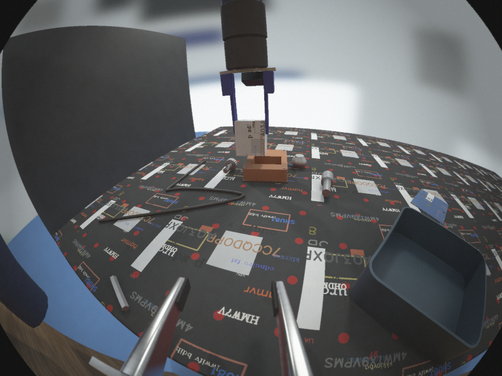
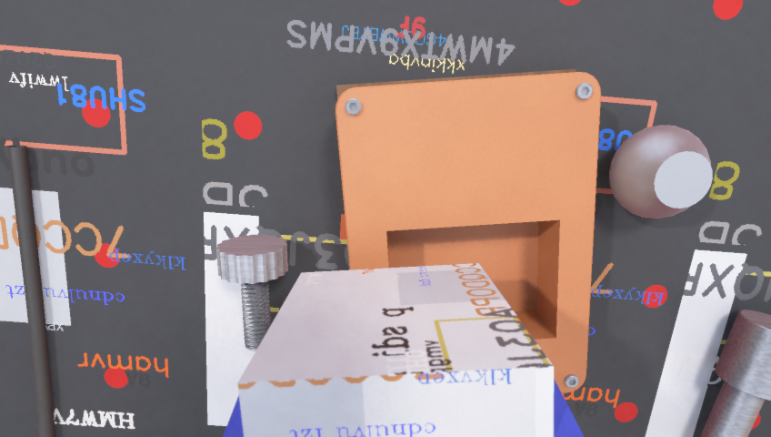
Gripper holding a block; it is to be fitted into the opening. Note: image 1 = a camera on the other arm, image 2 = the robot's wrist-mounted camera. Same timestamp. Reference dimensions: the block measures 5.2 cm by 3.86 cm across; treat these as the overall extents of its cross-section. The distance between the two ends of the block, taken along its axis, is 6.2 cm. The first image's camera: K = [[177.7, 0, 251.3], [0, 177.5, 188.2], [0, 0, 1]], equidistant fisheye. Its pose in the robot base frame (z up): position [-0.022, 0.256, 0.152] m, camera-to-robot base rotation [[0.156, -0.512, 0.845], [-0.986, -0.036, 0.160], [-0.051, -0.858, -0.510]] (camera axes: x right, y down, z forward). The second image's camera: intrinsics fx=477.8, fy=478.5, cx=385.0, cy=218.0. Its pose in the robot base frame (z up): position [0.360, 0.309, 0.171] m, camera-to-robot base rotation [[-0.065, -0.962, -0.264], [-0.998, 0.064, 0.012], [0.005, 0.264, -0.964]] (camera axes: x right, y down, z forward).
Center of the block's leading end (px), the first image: [252, 153]
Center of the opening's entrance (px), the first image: [267, 159]
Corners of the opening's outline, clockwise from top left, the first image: [254, 156], [281, 156], [281, 164], [251, 163]
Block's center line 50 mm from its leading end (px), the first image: [251, 126]
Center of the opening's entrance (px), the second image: [474, 286]
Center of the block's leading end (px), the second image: [393, 330]
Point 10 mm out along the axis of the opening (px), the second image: [480, 299]
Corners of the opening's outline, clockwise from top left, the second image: [386, 231], [560, 219], [556, 337], [394, 347]
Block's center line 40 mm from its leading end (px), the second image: [397, 405]
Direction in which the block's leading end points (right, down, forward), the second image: [-0.01, -0.18, 0.98]
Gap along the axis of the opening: 15 mm
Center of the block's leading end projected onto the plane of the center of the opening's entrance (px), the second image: [392, 307]
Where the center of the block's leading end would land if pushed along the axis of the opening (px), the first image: [252, 160]
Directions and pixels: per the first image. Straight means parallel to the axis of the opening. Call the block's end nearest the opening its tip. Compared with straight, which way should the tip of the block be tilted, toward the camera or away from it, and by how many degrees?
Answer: Away from the camera, 5°
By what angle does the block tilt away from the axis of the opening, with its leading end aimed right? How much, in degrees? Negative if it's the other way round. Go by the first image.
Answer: -1
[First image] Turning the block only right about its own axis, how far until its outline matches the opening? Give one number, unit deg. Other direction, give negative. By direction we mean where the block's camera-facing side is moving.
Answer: 1
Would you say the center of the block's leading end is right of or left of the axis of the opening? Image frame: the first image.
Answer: Left
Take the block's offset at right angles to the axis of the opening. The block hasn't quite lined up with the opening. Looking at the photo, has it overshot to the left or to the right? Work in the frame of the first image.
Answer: It has overshot to the left.
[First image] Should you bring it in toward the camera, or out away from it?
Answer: Out away from it
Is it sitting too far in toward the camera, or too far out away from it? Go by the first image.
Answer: Too far in toward the camera
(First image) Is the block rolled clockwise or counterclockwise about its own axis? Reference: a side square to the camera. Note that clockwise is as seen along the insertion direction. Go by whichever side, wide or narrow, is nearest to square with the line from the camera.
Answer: Clockwise
